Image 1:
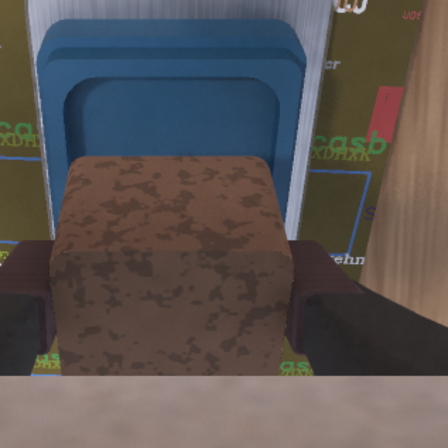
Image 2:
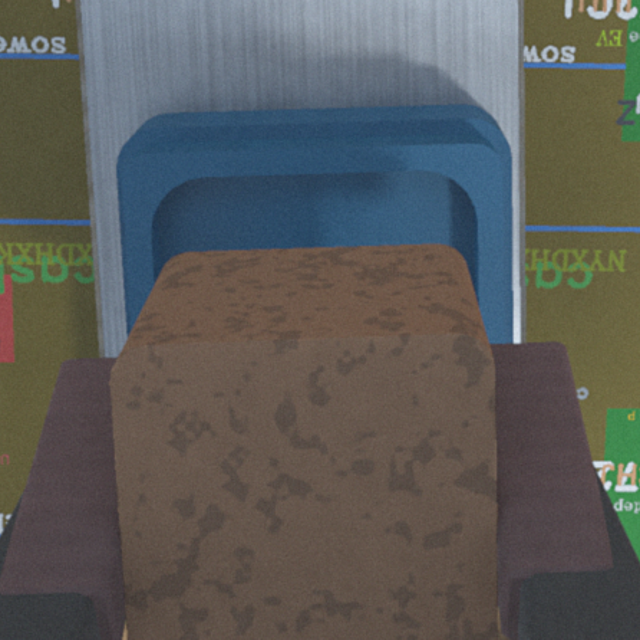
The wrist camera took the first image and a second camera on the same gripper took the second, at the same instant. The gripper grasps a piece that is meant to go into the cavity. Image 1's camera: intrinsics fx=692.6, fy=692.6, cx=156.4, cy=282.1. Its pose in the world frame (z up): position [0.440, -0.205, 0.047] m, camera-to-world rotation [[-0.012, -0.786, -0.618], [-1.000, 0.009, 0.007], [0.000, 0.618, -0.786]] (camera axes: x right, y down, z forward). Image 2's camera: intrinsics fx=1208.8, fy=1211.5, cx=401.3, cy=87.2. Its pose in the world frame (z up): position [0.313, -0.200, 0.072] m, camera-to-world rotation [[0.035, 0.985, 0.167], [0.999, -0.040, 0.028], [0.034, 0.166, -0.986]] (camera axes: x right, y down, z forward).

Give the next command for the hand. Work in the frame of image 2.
It's lined up and straight, so push it straight in.
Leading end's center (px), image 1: (168, 240)
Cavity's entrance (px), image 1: (170, 175)
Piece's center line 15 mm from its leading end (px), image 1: (169, 292)
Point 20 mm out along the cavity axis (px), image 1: (172, 230)
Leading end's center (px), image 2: (318, 393)
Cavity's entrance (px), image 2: (318, 330)
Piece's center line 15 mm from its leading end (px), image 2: (313, 456)
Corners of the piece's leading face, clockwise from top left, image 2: (157, 252), (467, 242), (471, 527), (174, 540)
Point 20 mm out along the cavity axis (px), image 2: (313, 395)
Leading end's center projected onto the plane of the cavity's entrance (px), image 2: (324, 324)
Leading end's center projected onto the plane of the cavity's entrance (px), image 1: (167, 179)

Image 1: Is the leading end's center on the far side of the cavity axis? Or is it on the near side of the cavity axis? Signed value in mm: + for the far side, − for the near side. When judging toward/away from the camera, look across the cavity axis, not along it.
+1

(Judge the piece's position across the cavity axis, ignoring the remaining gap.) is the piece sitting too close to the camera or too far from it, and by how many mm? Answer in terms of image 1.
too far from the camera, 1 mm
